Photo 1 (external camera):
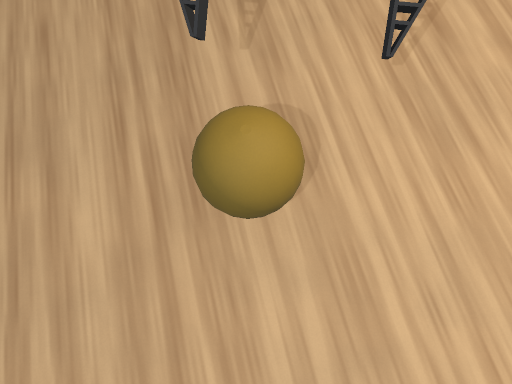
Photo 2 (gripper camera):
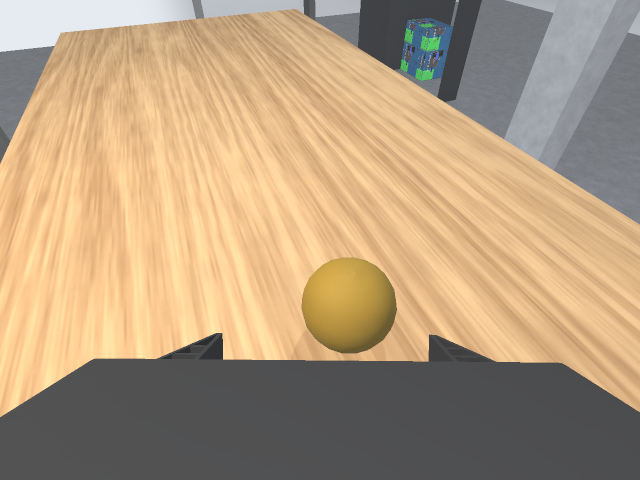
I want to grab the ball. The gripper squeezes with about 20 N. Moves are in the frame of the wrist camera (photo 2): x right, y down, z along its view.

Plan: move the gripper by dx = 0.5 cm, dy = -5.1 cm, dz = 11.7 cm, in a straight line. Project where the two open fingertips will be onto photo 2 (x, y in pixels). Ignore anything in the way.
(272, 234) and (386, 234)

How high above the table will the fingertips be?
1.1 cm

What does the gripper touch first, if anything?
The ball

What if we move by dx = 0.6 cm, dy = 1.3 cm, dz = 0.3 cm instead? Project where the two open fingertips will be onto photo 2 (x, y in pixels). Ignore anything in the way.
(238, 381) and (440, 383)

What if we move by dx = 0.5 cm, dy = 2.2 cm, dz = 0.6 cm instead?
(239, 398) and (436, 400)

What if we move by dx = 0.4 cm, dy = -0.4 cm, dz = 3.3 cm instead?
(248, 324) and (415, 326)

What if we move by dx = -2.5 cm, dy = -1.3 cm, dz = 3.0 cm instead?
(189, 308) and (358, 309)
